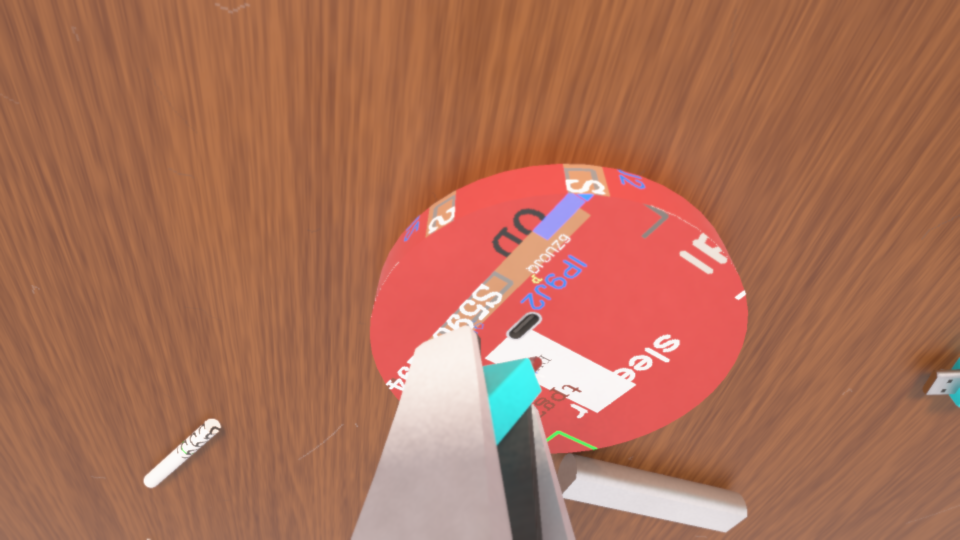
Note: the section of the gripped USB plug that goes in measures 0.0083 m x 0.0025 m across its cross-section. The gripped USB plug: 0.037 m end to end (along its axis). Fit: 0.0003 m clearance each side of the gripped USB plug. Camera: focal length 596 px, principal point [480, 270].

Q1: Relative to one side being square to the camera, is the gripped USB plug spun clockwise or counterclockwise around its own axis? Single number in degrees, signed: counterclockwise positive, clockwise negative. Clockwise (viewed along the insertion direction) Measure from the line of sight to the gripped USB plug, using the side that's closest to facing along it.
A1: -30
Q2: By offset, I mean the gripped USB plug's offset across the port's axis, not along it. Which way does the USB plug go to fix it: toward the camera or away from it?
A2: Toward the camera, 4 mm.
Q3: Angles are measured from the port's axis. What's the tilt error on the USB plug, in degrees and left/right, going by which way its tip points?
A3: 25° right
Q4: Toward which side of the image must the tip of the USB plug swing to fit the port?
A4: Left
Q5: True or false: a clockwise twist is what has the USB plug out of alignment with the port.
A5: True
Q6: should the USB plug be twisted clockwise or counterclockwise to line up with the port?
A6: counterclockwise
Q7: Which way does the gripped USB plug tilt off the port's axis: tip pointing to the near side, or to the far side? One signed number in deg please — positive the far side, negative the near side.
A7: 23
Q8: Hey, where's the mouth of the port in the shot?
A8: [523, 326]
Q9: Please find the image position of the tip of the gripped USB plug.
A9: [525, 363]
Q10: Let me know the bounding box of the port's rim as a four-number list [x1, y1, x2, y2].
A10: [508, 313, 539, 338]
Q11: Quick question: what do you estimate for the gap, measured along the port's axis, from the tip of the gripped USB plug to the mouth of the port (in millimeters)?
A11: 7
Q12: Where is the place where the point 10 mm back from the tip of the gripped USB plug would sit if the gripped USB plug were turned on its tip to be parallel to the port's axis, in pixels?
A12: [528, 401]
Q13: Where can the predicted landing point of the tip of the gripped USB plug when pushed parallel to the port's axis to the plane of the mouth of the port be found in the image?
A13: [524, 338]
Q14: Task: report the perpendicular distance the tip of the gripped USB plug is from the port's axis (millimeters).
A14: 4
